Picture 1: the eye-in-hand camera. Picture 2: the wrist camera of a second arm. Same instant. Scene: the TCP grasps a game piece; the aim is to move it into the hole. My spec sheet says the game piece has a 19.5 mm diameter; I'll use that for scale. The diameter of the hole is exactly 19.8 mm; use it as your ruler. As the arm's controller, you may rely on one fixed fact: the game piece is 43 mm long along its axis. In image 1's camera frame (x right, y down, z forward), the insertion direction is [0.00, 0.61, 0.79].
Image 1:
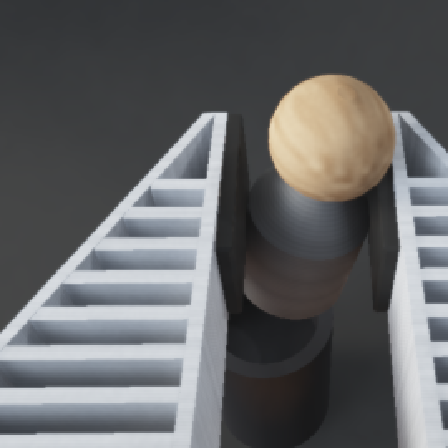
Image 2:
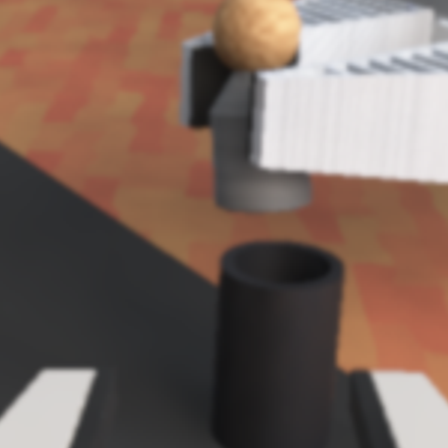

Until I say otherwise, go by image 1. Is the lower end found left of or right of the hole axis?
right
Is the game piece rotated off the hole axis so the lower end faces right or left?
left
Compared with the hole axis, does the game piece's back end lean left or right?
right
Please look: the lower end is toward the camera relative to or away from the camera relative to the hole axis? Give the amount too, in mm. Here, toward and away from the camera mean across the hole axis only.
away, 1.9 mm
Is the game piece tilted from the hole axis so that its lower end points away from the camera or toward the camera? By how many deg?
away, 1.2°
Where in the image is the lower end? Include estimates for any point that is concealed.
[290, 271]
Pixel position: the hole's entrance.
[265, 315]
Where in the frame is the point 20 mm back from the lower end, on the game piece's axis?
[312, 202]
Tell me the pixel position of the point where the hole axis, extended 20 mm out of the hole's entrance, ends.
[259, 255]
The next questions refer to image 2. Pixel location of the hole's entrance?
[282, 263]
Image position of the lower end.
[263, 203]
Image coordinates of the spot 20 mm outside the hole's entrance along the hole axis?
[289, 168]
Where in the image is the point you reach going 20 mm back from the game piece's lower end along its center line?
[259, 104]
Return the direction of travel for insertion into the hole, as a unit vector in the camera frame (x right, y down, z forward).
[-0.05, 0.94, 0.33]
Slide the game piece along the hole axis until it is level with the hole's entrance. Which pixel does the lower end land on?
[259, 256]
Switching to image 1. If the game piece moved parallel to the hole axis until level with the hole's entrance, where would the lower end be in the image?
[291, 304]
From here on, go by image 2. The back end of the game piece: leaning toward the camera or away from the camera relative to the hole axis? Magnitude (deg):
away, 9.3°
